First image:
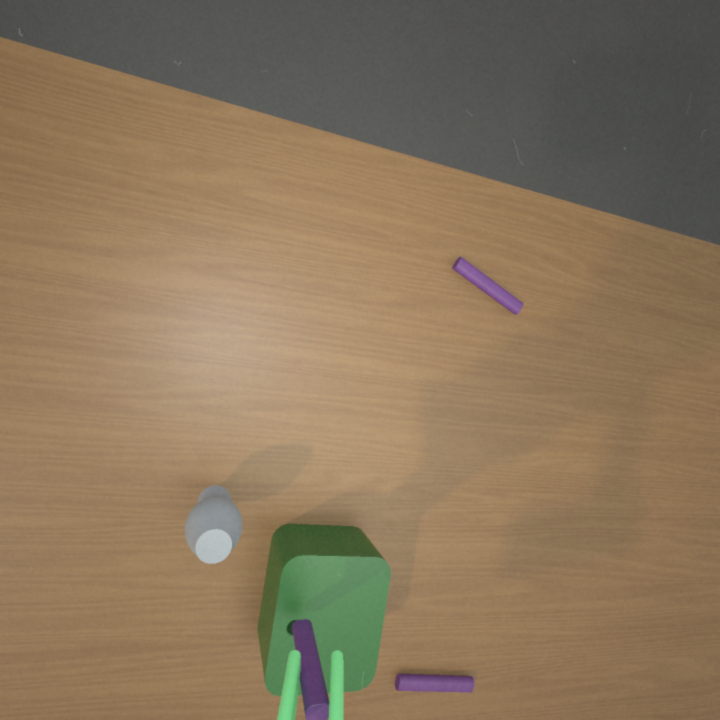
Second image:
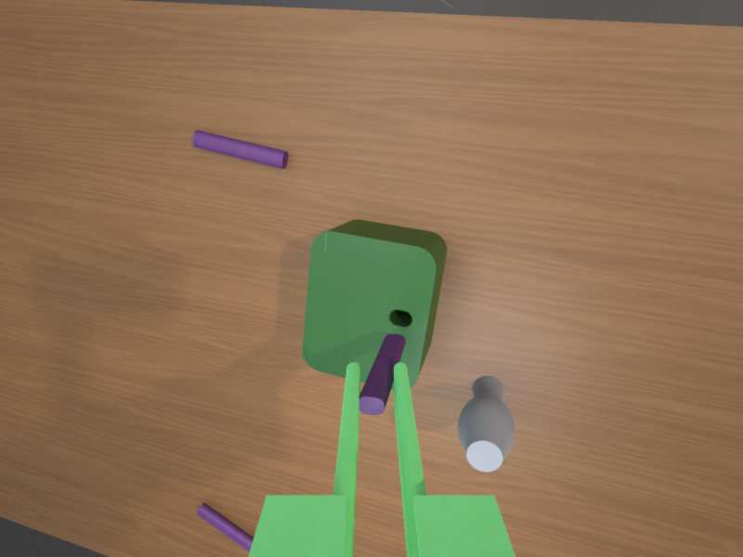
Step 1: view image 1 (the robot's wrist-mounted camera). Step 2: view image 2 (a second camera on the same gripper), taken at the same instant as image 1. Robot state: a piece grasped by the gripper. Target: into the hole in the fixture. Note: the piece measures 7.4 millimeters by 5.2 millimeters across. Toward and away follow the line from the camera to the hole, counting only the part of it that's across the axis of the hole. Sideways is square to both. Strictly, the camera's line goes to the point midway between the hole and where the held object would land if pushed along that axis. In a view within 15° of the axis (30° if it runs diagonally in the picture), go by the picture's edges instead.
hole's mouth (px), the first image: x=297, y=627
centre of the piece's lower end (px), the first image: x=302, y=626
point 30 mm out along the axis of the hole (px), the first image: x=313, y=682
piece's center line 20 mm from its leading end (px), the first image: x=308, y=661
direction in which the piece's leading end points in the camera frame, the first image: [-0.23, -0.02, 0.97]
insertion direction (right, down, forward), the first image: [-0.30, -0.04, 0.95]
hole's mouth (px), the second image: x=400, y=318
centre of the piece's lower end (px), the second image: x=394, y=340
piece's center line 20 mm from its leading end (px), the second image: x=385, y=366
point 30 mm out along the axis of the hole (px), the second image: x=379, y=352
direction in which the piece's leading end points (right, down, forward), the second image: [0.19, -0.26, 0.94]
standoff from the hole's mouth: 0.0077 m
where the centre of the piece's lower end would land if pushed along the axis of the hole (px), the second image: x=399, y=332
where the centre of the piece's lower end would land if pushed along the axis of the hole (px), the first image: x=298, y=614
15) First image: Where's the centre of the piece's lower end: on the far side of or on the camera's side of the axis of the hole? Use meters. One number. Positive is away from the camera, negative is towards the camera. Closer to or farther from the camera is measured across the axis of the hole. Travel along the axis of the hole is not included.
-0.0050
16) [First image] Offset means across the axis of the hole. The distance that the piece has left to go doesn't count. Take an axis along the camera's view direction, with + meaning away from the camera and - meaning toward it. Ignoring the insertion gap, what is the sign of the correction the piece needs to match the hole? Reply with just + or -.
+
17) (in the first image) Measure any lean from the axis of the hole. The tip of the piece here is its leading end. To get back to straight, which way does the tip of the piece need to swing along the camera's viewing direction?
Toward the camera
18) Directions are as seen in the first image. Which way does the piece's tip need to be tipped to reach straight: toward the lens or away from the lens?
Toward the lens, by 2°.
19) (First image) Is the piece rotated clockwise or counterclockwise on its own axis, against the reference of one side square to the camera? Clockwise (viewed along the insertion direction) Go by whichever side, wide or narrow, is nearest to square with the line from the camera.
clockwise
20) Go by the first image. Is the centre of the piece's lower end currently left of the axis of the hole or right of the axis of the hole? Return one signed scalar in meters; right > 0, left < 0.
+0.0018
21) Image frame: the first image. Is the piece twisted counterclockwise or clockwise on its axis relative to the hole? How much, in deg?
7° counterclockwise
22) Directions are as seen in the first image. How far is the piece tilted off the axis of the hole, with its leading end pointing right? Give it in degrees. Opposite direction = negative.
+4
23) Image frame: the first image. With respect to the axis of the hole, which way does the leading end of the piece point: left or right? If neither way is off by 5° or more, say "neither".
neither
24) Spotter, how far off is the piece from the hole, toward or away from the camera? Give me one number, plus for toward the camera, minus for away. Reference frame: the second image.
-4.8 mm
